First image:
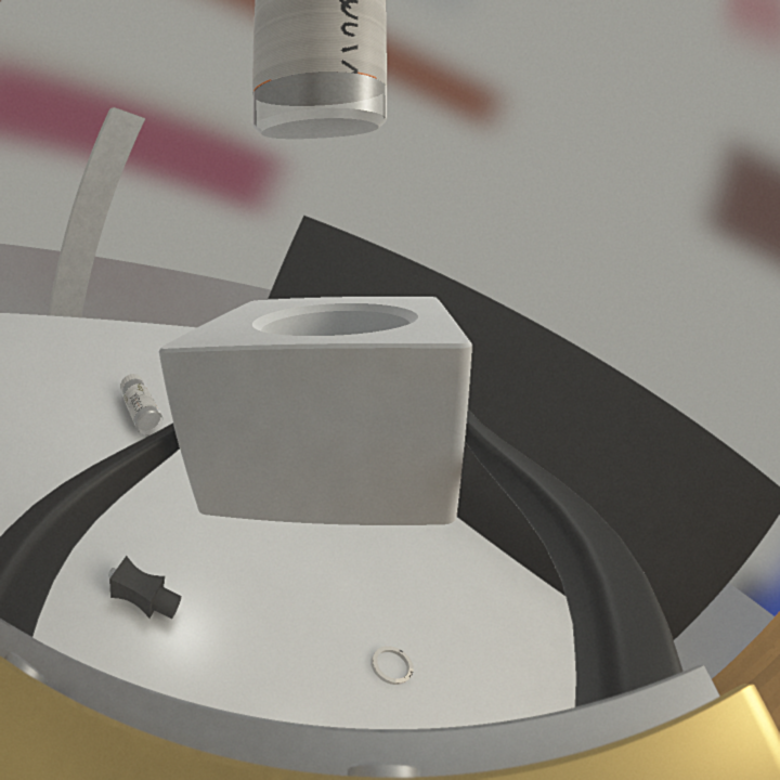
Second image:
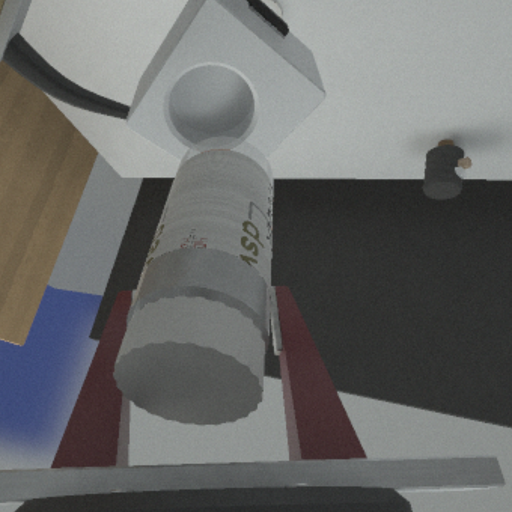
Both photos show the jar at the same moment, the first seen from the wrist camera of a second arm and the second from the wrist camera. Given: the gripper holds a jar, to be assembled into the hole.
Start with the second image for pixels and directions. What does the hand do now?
Tilt the jar's tail end 5° right and 4° to the far side, pivoting on its leading end. Shift the jar 6 mm left. Then push it straight in.
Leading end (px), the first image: (320, 129)
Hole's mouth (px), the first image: (335, 316)
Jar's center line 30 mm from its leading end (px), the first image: (319, 30)
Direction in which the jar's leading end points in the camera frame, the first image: [0.01, 0.88, 0.48]
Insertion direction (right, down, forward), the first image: [0.00, 0.93, 0.37]
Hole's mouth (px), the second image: (211, 111)
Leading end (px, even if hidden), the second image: (225, 178)
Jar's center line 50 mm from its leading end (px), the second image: (207, 274)
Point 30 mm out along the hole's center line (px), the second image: (209, 148)
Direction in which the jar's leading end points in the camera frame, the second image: [0.13, -0.68, 0.72]
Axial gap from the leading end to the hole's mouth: 50 mm
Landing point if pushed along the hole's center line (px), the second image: (225, 111)
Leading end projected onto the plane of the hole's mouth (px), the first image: (323, 312)
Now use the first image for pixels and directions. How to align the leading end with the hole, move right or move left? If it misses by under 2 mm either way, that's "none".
Right
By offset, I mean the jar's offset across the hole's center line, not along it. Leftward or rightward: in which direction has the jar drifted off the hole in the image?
Leftward
